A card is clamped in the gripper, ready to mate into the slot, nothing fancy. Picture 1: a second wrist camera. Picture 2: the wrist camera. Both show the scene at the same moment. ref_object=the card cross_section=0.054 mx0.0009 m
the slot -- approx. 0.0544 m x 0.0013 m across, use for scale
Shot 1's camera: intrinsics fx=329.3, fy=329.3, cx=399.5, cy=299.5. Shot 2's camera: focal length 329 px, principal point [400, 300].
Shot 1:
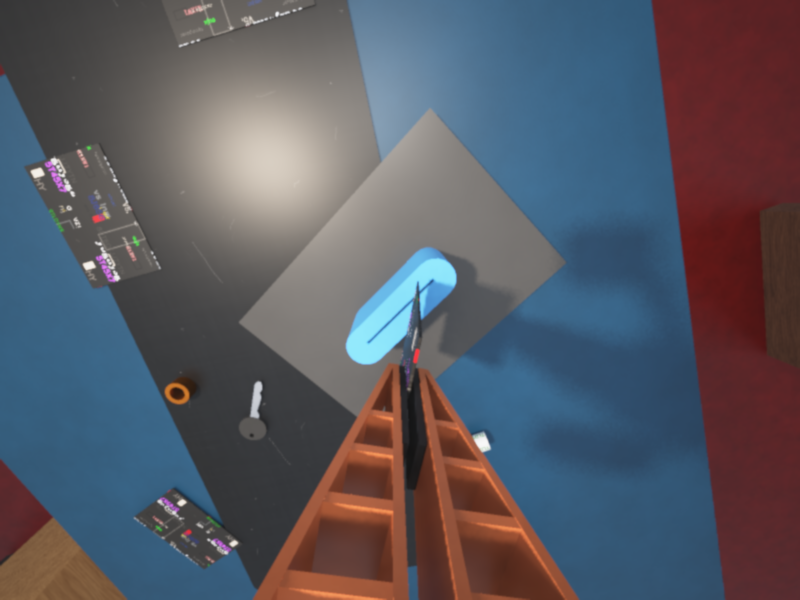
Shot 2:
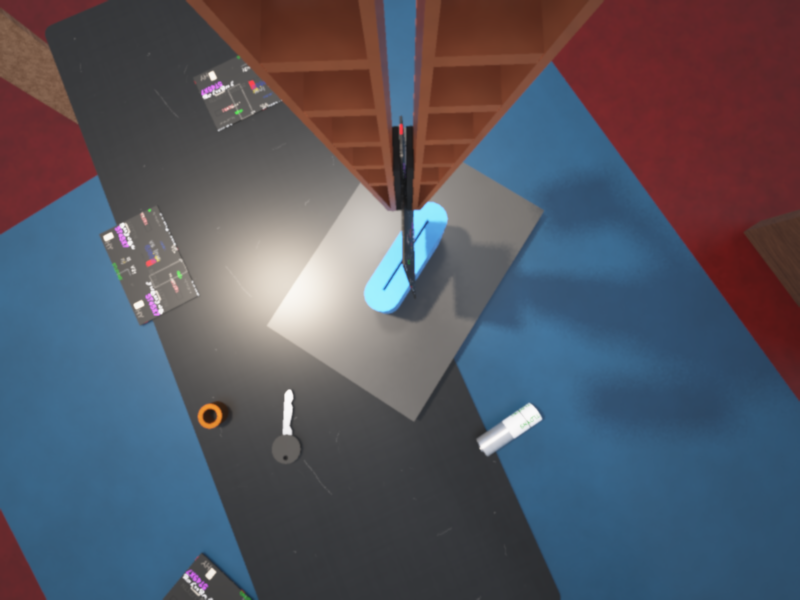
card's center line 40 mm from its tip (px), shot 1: [405, 360]
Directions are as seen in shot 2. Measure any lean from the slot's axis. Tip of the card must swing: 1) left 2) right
1
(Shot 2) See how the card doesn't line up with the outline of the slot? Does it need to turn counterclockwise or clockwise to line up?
clockwise
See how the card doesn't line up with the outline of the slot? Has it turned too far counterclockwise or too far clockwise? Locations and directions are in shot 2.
counterclockwise
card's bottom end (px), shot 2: [414, 254]
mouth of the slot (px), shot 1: [400, 312]
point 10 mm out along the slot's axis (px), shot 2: [406, 251]
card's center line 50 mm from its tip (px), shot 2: [408, 225]
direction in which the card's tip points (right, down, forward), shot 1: [0.05, -0.23, 0.97]
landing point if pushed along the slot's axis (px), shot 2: [413, 259]
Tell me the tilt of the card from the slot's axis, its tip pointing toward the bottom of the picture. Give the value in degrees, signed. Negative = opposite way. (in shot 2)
3
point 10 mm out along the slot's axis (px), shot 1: [400, 318]
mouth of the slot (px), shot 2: [406, 254]
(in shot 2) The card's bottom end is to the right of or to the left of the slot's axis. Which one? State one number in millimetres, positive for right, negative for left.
5
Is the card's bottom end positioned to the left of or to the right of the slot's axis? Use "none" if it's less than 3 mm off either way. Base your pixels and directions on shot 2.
right
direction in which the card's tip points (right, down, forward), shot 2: [0.09, 0.13, 0.99]
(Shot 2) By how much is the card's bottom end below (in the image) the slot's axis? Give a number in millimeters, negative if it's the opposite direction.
3
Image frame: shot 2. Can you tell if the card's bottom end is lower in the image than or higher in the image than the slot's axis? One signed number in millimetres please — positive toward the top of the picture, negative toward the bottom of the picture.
-3
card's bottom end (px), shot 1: [407, 330]
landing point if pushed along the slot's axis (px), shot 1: [406, 319]
